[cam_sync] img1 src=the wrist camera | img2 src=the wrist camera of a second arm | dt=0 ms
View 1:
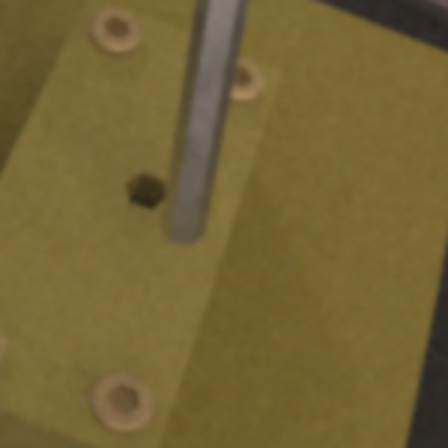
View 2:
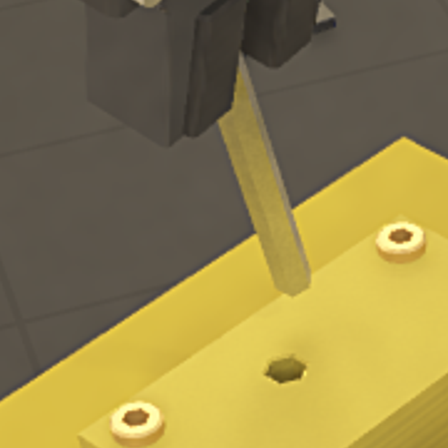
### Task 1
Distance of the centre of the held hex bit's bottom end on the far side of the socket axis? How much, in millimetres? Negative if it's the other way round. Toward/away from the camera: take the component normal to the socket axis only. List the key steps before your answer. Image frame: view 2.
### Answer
View 2: tip at x=293, y=281, socket at x=285, y=368
View 1: tip at x=182, y=232, socket at x=146, y=189
Let g be the gap along the axis, d the offset away from view 2's camera, and s the offset to the right in view 2
s ≈ 2.6 mm
In view 2 it looks 11.1 mm out along the axis: 0.77 g + 0.64 d = 11.1
In view 1 it looks -3.1 mm out along the axis: 0.54 g - 0.53 d - 0.65 s = -3.1
Solving: g = 6.6 mm, d = 9.4 mm
Answer: 9.4
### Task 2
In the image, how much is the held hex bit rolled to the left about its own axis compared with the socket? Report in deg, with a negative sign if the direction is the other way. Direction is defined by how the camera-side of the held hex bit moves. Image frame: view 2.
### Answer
-10
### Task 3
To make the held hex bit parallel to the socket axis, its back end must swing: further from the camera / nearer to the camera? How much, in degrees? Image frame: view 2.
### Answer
18° further
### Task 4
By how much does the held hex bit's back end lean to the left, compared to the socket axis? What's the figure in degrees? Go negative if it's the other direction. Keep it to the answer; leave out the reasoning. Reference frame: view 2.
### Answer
6
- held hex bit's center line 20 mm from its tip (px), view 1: x=206, y=92
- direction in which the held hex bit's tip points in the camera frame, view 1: [-0.17, 0.85, 0.50]
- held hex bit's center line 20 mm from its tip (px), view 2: x=264, y=192
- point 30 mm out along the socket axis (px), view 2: x=258, y=178
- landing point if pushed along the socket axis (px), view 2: x=299, y=321
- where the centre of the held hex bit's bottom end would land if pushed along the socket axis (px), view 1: x=170, y=258
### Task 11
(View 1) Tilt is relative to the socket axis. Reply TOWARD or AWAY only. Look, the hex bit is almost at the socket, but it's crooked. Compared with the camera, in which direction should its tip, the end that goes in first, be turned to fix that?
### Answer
AWAY
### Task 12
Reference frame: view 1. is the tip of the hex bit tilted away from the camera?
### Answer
no
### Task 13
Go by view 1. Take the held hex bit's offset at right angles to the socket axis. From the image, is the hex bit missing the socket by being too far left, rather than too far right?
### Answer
No
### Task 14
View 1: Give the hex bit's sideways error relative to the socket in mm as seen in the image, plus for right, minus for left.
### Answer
+5.9 mm
